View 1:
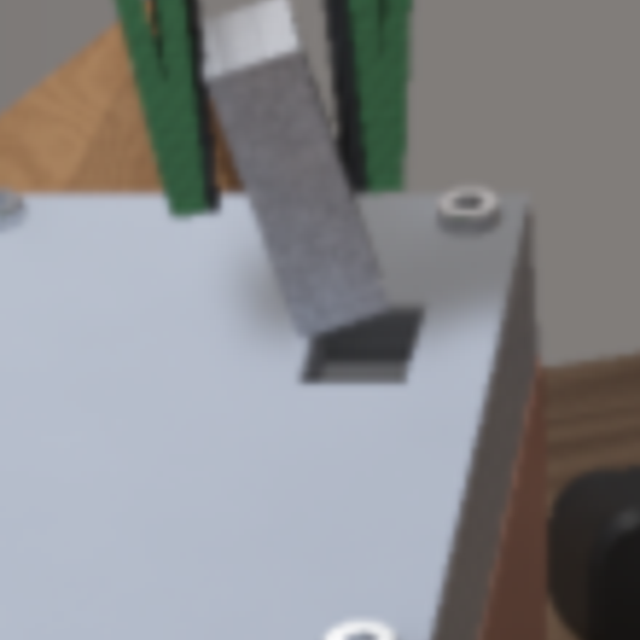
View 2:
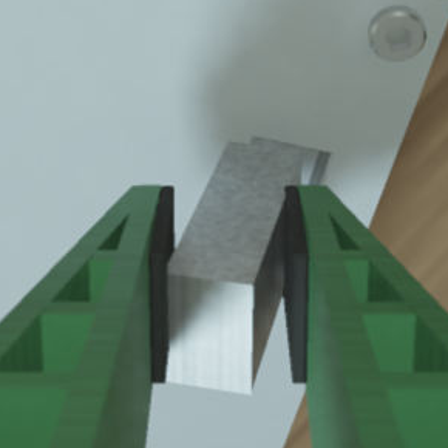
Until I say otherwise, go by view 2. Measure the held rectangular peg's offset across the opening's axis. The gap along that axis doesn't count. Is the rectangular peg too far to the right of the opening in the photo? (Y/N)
N

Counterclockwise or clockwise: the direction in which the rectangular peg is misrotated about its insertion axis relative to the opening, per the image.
counterclockwise

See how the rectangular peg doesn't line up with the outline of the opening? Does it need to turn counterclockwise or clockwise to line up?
clockwise

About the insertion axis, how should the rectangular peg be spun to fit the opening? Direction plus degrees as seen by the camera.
CW 14.2°

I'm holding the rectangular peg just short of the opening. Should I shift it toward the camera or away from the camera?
I should shift it away from the camera.

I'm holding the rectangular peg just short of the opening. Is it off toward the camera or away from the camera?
It's off toward the camera.

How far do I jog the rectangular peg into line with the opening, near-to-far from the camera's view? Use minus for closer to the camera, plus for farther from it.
+2.9 mm

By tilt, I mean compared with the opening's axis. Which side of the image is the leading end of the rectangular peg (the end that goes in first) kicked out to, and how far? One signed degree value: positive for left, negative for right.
-13.4°

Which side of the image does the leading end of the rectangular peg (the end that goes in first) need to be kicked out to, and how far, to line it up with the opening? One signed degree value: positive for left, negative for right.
13.4°

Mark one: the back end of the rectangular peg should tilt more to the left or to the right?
right

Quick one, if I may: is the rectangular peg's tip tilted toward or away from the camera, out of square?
Away

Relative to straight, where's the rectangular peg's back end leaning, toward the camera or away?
It's leaning toward the camera.
